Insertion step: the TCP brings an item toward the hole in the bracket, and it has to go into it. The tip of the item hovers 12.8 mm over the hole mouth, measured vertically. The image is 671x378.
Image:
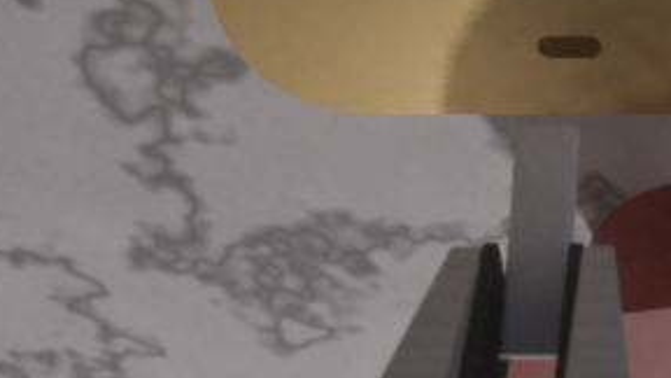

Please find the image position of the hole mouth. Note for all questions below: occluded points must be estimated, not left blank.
[569, 47]

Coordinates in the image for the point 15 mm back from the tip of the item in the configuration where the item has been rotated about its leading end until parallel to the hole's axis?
[532, 229]

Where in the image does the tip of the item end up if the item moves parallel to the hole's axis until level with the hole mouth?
[558, 60]

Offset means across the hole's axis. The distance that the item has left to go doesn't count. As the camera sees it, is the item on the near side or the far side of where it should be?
the far side

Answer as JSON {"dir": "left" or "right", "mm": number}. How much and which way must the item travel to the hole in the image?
{"dir": "right", "mm": 1}

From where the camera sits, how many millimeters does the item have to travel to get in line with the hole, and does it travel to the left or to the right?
1 mm, to the right

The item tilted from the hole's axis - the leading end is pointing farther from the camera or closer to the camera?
Closer
